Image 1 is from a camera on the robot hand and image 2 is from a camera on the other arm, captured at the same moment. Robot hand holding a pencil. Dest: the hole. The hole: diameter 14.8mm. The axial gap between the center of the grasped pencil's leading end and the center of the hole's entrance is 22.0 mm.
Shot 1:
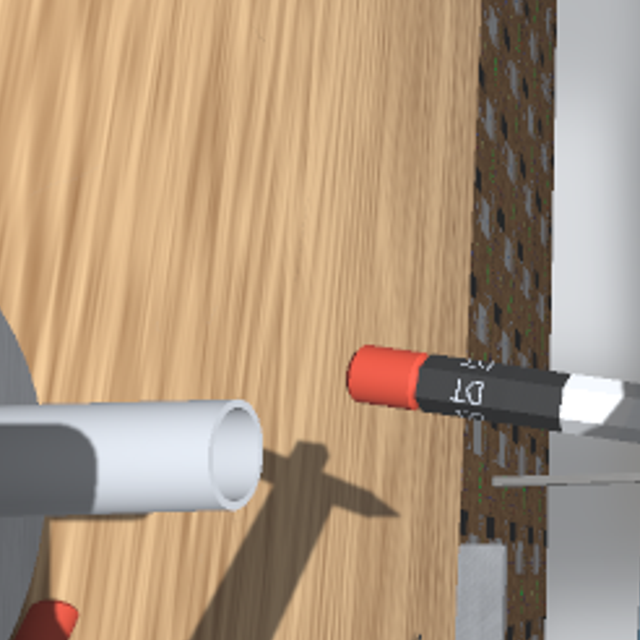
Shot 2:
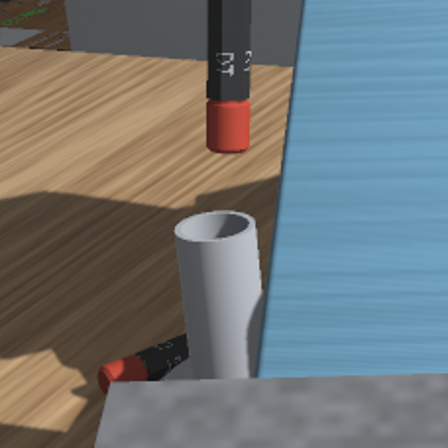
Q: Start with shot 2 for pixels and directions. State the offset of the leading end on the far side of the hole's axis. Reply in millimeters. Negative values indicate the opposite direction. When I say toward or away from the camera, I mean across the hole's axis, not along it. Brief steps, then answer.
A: Shot 2: leading end at (227, 150), hole at (214, 226)
Shot 1: leading end at (356, 372), hole at (237, 454)
Let g be the gap along the axis, d the offset away from shot 2's camera, and s the offset to the right in shot 2
s ≈ 4.3 mm
In shot 2 it looks 15.0 mm out along the axis: 0.93 g + 0.37 d = 15.0
In shot 1 it looks -11.7 mm across the axis (down is positive): 0.92 d + 0.39 s = -11.7
Solving: g = 21.9 mm, d = -14.5 mm
Answer: -14.5

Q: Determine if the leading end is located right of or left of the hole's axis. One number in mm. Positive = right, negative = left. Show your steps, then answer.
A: Leading end at (227, 150), hole at (214, 226)
Gap along the axis ≈ 22.0 mm
Pushed straight in, it lands at (237, 249)
Its miss has a component of 20.3 px right
Scale that way ≈ 4.75 px/mm
Offset = 20.3 / 4.75 = 4.3 mm
Answer: 4.3

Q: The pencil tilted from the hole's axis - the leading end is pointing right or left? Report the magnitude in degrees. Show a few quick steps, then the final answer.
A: Leading end at (227, 150)
20 mm back along its center line: (228, 53)
If it were straight, that would be at (218, 56)
The difference has a component of 11.2 px right
At about 5.06 px/mm, that's 11.2 / 5.06 = 2.2 mm
Its back end leans asin(2.2 / 20) = 6° that way, so its leading end points left
Answer: left, 6°

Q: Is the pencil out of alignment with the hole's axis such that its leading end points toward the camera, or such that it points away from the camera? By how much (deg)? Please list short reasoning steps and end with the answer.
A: If it were straight, the pencil would be seen about 71° from end-on
It's seen about 79° from end-on
Its back end leans 79 - 71 = 8° away from the camera, so its leading end points toward the camera
Answer: toward, 8°

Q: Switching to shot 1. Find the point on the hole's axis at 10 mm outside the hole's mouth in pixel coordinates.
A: (301, 452)

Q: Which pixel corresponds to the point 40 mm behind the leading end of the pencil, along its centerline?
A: (617, 410)

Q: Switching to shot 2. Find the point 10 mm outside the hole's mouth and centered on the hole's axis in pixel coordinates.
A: (210, 183)

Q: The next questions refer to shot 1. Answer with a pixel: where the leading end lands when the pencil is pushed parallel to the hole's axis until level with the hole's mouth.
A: (208, 376)
